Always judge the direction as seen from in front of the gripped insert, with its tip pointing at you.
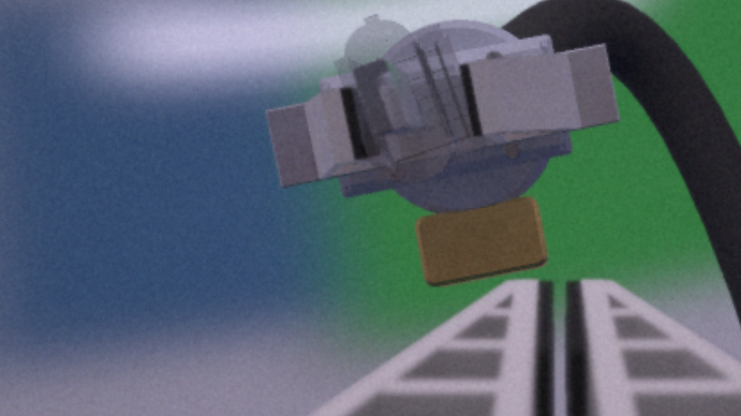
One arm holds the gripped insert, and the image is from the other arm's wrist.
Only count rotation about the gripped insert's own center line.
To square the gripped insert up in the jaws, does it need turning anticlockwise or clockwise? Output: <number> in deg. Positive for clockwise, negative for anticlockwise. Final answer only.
8

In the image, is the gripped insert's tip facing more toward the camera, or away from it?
Toward
